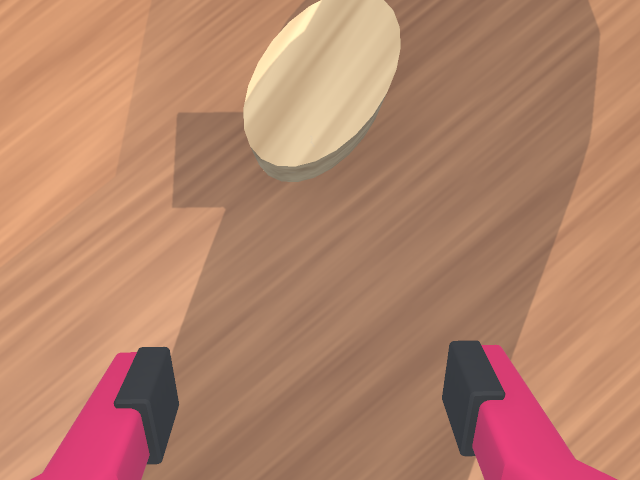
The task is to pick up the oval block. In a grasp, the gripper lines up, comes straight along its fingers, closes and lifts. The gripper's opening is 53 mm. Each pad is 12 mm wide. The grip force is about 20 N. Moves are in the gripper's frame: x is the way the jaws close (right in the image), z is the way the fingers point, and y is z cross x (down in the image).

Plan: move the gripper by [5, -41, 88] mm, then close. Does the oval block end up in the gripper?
Yes.

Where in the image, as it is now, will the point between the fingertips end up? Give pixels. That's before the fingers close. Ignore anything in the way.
[323, 82]

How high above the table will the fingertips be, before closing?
10 mm

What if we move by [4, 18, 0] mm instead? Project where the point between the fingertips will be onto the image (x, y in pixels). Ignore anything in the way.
[329, 437]

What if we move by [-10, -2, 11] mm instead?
[263, 330]
